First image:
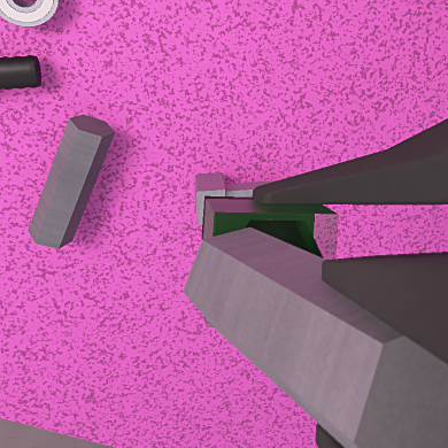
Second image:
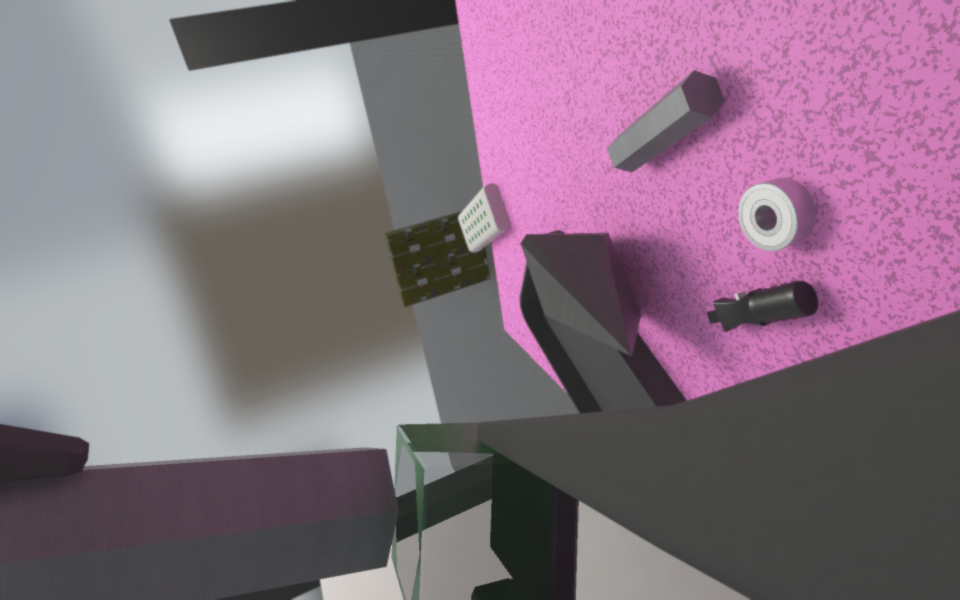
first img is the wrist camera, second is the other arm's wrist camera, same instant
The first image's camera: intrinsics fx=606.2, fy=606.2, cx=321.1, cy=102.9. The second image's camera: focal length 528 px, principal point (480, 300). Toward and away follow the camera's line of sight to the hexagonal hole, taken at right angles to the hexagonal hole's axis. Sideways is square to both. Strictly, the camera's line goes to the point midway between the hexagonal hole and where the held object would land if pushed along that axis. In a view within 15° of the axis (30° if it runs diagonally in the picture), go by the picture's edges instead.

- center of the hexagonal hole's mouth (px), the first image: (274, 269)
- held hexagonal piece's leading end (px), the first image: (232, 276)
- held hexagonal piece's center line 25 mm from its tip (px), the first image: (285, 311)
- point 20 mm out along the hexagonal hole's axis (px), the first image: (296, 298)
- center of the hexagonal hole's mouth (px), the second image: (405, 520)
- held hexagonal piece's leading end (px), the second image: (375, 502)
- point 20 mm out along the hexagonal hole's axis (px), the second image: (273, 530)
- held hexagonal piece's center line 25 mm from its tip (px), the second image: (219, 522)
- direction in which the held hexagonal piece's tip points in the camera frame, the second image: [0.86, 0.08, 0.50]
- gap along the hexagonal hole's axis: 3.8 mm
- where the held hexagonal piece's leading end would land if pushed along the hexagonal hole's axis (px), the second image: (396, 501)
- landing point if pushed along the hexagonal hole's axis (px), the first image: (230, 271)

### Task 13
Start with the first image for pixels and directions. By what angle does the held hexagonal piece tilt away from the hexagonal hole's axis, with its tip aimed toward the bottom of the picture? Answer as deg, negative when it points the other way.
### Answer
+1

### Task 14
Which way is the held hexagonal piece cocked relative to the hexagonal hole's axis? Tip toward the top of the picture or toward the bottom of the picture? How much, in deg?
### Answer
1 degree down

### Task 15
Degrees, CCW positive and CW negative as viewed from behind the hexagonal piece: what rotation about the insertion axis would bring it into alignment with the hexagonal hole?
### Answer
-12°

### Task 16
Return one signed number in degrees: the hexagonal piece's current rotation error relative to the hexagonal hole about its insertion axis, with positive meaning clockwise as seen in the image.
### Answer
-12

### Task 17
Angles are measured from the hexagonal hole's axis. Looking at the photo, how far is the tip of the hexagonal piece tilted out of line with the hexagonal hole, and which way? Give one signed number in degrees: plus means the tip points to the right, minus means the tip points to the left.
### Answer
-14°

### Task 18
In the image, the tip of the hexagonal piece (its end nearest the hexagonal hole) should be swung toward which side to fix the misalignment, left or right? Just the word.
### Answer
right

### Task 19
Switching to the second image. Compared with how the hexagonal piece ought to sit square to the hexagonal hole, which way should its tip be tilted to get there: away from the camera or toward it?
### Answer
Toward it
